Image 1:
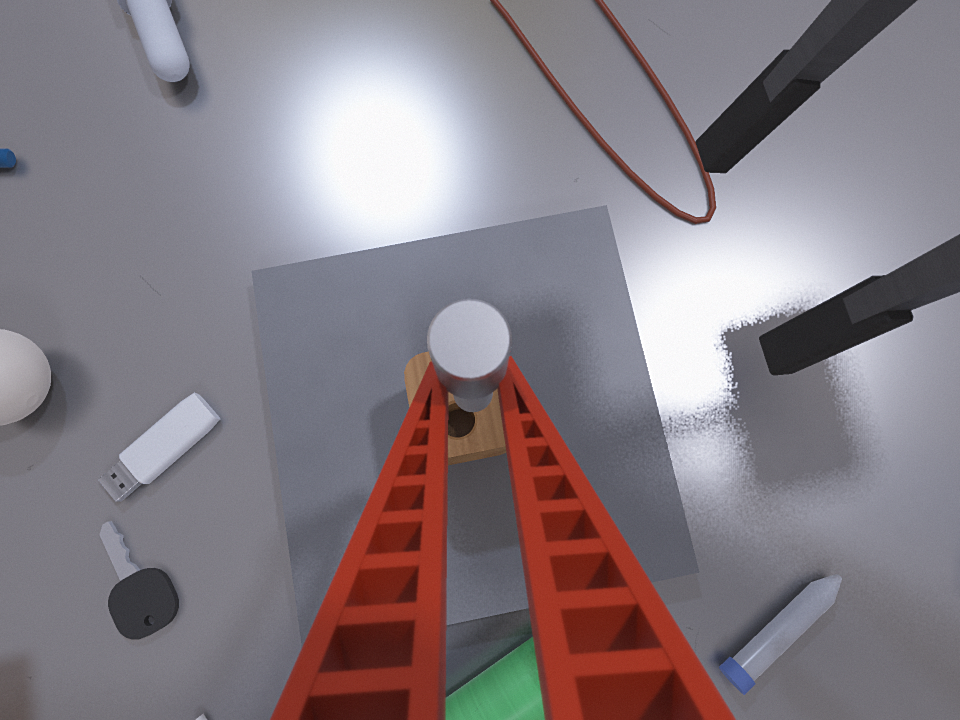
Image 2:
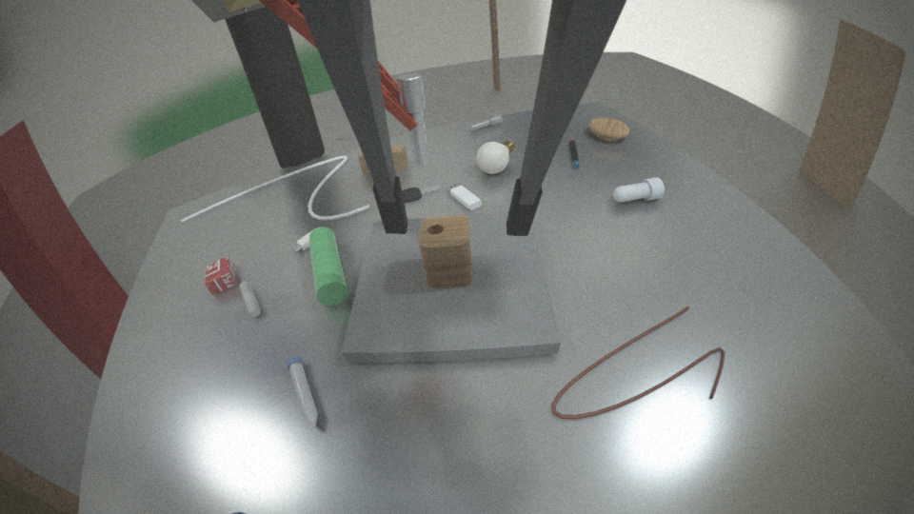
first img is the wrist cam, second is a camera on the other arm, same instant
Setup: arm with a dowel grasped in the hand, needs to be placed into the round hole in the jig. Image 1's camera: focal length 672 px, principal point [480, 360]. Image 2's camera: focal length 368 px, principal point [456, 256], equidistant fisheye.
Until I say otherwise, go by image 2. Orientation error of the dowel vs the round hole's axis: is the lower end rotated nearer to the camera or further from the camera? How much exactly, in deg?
0°
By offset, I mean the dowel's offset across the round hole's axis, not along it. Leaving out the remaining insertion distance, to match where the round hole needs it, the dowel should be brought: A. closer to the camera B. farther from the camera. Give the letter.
B
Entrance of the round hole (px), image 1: [457, 419]
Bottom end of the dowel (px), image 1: [473, 392]
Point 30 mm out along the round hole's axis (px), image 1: [454, 407]
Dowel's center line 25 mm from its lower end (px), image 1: [471, 373]
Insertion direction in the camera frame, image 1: [0.00, 0.20, 0.98]
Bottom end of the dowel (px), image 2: [421, 161]
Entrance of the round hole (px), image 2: [435, 228]
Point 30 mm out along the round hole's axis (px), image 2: [430, 194]
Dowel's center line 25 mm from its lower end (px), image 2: [416, 125]
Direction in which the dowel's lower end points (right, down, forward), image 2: [0.08, 0.73, 0.68]
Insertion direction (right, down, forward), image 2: [0.08, 0.73, 0.68]
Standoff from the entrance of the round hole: 59 mm
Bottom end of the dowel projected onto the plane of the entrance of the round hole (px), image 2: [433, 233]
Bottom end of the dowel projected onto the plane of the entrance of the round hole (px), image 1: [474, 420]
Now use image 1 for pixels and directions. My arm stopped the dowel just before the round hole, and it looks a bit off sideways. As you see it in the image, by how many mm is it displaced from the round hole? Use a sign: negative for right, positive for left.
-6 mm
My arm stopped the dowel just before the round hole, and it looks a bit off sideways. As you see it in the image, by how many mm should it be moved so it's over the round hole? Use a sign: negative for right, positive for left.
+6 mm
